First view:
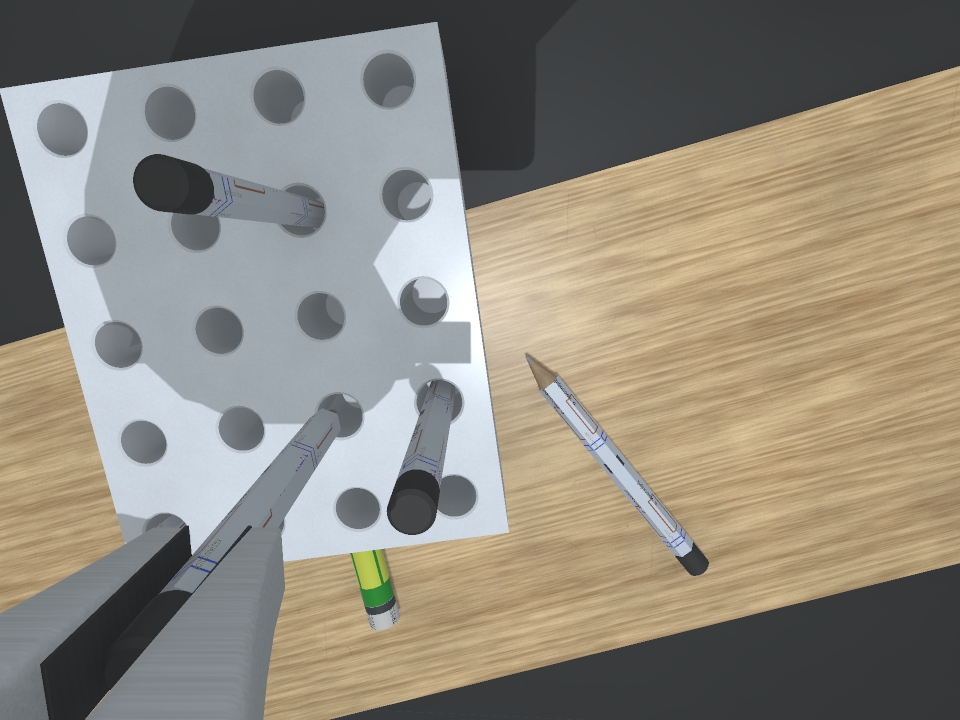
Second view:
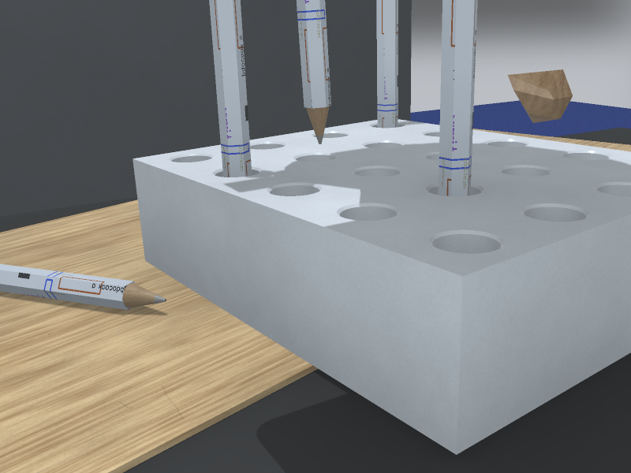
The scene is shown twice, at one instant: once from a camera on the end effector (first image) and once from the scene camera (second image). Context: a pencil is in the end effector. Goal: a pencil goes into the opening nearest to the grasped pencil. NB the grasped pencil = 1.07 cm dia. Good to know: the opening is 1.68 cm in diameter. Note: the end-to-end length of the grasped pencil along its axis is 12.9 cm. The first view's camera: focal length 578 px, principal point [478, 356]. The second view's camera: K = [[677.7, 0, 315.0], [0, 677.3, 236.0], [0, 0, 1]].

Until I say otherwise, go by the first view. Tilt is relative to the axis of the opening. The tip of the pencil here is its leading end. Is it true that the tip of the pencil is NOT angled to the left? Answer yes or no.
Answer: no
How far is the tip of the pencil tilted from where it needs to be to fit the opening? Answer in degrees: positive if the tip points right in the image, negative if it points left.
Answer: -2°
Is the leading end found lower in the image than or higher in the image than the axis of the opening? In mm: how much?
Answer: 3.8 mm higher
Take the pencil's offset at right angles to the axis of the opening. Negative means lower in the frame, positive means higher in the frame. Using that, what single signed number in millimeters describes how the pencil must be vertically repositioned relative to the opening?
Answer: -3.8 mm
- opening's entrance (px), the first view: [339, 416]
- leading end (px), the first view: [334, 411]
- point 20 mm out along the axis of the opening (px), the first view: [325, 433]
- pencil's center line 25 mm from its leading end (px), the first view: [318, 433]
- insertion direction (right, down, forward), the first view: [0.00, -0.19, 0.98]
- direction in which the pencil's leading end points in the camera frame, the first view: [-0.04, -0.19, 0.98]
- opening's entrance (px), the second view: [315, 156]
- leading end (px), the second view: [320, 143]
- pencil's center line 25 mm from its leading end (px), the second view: [316, 80]
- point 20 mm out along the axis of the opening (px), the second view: [314, 107]
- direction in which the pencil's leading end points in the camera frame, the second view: [0.07, 0.94, 0.33]
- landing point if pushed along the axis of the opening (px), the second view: [320, 158]
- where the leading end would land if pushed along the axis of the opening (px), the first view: [338, 406]
